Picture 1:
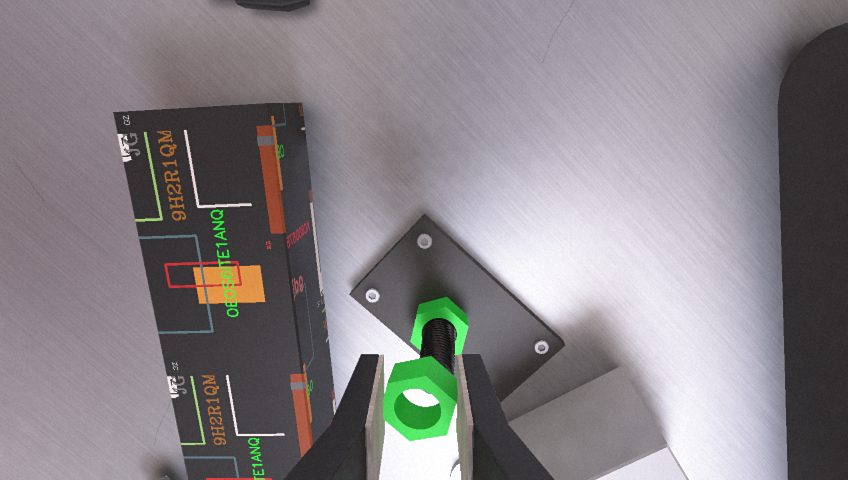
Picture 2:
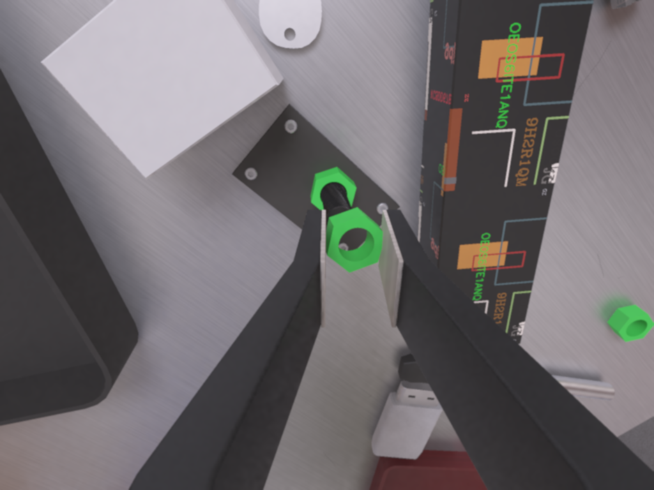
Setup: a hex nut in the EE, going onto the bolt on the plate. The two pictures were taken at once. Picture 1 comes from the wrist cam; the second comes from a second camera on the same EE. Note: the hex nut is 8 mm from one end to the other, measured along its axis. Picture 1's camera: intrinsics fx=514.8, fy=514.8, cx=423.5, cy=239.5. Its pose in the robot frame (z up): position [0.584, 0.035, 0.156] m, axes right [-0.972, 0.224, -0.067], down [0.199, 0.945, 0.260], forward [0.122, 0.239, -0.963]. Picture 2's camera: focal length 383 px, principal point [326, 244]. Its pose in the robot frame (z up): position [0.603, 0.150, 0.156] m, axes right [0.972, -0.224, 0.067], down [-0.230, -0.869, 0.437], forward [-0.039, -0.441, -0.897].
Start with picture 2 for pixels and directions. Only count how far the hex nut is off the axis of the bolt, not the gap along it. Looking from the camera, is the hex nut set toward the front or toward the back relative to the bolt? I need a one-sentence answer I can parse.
It is set toward the back.
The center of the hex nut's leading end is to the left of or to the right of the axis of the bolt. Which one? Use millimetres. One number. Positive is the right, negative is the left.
1.9
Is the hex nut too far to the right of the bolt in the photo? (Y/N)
Y
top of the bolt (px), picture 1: [435, 379]
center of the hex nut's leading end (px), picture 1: [423, 387]
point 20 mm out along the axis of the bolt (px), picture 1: [430, 426]
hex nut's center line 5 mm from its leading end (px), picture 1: [420, 400]
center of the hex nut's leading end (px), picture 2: [350, 234]
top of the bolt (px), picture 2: [340, 220]
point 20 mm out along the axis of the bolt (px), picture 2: [347, 247]
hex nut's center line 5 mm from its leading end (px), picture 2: [353, 240]
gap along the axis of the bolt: 7.4 mm
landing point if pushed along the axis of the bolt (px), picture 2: [347, 225]
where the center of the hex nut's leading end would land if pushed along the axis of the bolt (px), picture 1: [425, 371]
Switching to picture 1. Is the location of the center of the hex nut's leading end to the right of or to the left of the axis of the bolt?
left
